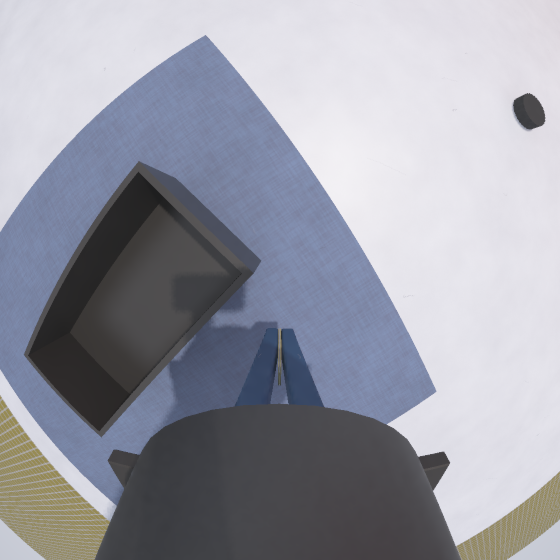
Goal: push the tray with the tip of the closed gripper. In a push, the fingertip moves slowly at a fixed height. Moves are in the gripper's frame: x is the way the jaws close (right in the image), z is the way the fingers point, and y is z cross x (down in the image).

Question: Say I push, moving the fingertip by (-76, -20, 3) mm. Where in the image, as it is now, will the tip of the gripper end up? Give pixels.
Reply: (151, 299)

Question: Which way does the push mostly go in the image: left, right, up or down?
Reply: left

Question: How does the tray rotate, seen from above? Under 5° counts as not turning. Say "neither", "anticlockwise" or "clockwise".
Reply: anticlockwise

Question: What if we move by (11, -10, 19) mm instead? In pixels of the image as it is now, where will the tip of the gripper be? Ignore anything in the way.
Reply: (298, 307)

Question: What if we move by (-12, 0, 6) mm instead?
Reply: (258, 331)

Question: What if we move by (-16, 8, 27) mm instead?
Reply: (256, 327)
